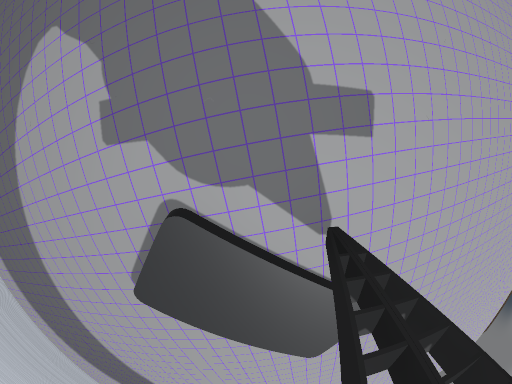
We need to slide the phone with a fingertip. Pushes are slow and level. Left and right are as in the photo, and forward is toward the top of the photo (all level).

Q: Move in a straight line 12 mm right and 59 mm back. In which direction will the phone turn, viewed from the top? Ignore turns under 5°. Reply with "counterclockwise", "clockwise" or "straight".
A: clockwise

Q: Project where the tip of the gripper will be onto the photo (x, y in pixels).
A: (331, 305)

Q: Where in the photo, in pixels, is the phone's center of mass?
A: (263, 309)

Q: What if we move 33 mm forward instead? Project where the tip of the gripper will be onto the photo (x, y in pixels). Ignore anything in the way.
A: (340, 175)
